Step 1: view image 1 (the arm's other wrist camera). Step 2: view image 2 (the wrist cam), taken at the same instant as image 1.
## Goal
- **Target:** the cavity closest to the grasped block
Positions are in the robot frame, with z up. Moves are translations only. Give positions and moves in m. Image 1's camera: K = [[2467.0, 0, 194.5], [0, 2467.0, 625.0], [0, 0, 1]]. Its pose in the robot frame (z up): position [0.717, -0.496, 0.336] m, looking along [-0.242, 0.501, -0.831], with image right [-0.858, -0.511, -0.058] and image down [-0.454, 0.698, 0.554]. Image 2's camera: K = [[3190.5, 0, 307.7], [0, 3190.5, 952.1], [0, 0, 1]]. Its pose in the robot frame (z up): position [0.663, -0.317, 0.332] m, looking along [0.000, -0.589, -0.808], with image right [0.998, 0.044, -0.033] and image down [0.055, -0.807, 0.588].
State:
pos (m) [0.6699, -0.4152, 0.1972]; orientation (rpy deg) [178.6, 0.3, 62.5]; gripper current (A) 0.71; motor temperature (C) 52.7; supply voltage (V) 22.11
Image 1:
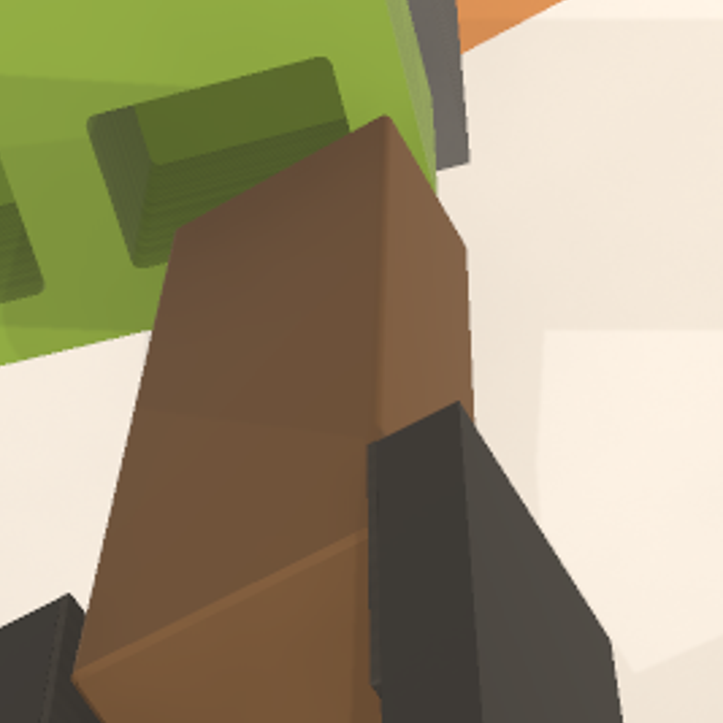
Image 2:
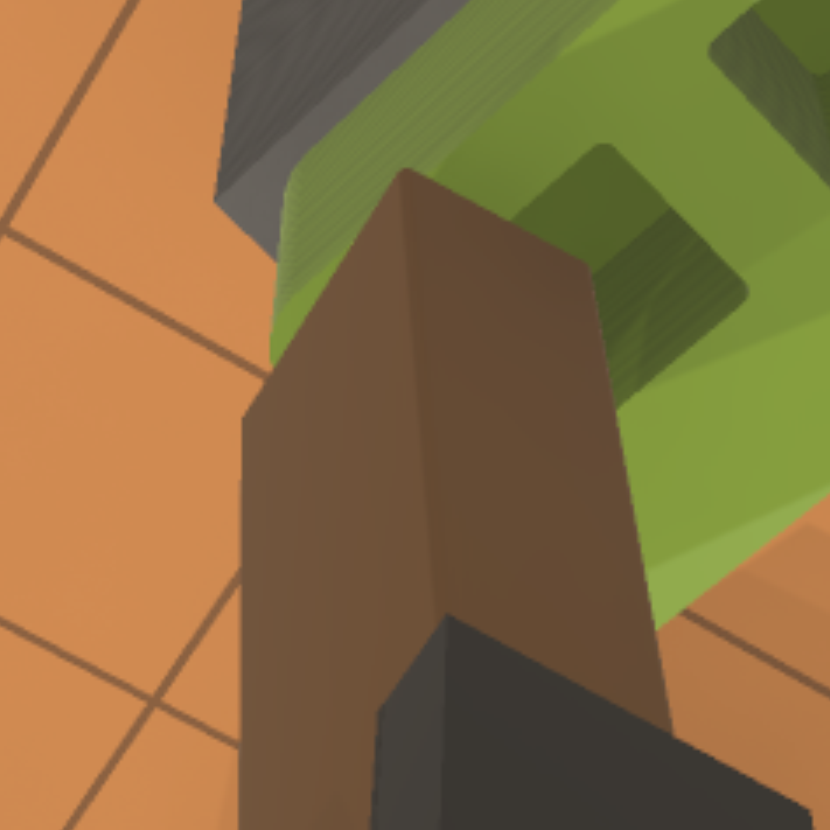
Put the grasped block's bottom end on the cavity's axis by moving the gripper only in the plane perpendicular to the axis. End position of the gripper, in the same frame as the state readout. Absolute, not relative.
[0.6800, -0.4152, 0.1972]
